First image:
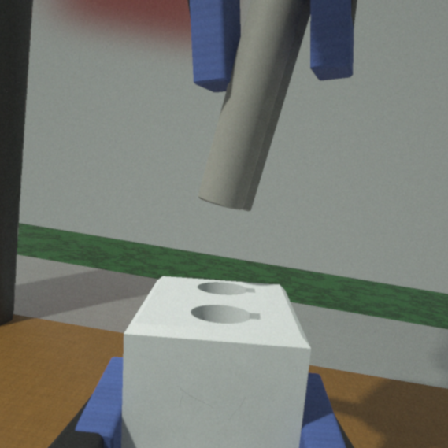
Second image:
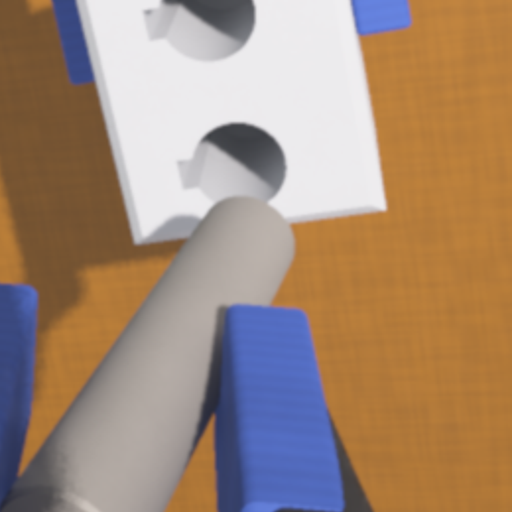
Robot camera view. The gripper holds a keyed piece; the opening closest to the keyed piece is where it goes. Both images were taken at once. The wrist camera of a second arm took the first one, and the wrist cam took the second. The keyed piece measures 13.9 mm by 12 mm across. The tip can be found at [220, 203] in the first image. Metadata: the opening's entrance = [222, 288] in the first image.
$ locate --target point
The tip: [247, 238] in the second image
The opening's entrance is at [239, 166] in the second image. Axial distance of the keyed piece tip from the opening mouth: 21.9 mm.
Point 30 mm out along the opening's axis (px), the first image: [231, 171]
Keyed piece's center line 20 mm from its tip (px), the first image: [242, 123]
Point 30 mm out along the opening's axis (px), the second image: [223, 263]
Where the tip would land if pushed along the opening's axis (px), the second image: [255, 171]
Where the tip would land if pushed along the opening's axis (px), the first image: [214, 286]
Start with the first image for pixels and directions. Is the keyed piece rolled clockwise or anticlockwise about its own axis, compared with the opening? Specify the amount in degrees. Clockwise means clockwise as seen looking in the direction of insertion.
11.8° anticlockwise
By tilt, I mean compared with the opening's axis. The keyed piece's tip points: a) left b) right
a
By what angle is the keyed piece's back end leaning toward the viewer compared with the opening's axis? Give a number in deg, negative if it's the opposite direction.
1.4
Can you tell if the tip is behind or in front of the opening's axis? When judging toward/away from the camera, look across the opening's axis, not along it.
Behind
